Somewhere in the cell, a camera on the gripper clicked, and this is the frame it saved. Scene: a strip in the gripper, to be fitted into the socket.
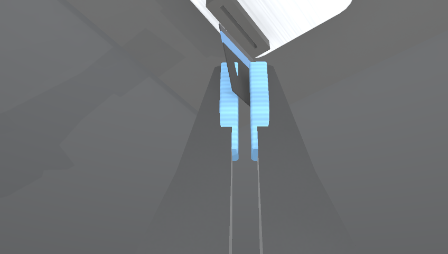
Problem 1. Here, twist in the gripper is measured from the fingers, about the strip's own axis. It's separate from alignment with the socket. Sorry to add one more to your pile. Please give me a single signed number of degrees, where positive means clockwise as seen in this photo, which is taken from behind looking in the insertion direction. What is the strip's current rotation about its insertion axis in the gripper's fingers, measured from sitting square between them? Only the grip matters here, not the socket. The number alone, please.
-32

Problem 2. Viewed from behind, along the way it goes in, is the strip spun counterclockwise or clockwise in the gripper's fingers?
counterclockwise

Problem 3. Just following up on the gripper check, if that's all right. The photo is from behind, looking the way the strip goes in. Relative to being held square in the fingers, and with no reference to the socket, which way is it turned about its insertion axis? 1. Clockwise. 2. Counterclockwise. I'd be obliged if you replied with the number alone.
2

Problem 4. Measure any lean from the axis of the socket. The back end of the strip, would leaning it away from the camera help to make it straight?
No

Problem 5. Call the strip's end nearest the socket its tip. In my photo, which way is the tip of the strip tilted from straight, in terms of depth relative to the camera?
Toward the camera

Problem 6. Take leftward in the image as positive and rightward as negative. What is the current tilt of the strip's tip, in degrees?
7°

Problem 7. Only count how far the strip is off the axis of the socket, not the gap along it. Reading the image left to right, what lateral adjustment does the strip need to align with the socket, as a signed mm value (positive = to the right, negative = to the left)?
+1.4 mm

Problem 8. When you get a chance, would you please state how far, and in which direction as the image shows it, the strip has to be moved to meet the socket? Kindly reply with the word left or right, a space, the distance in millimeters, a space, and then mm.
right 1.4 mm

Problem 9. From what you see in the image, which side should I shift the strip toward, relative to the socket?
The right
